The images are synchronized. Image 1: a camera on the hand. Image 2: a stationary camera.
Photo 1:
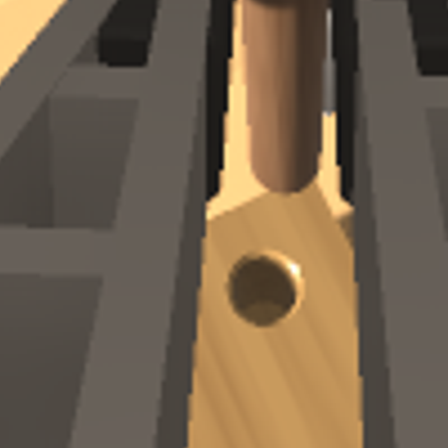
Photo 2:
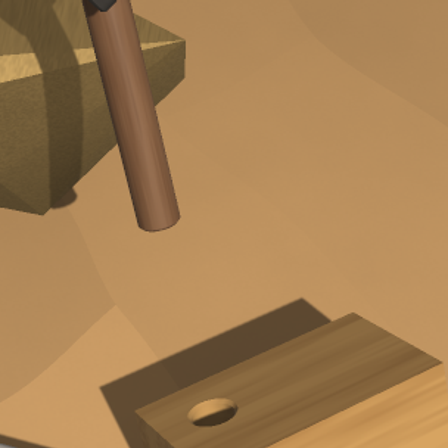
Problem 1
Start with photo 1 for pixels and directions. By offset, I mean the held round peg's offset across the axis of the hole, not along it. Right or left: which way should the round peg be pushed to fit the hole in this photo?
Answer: It should be pushed to the left.
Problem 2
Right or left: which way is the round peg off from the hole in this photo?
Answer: It's off to the right.
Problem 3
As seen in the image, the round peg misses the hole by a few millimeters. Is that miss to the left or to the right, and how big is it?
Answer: To the right, 2.2 mm
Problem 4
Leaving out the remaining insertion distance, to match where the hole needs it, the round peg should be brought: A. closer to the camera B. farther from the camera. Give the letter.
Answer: A
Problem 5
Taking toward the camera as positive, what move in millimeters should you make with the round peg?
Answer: 1.6 mm
